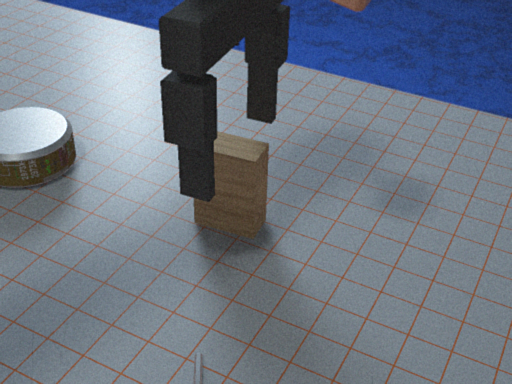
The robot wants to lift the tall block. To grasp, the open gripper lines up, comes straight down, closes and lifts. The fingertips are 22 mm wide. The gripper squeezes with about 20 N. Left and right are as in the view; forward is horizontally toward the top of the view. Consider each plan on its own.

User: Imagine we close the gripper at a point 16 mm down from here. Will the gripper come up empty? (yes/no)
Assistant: no

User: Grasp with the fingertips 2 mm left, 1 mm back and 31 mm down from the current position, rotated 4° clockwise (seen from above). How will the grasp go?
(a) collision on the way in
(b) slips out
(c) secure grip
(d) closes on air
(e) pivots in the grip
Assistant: c

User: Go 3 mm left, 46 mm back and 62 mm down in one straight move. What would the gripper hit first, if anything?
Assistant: The tall block
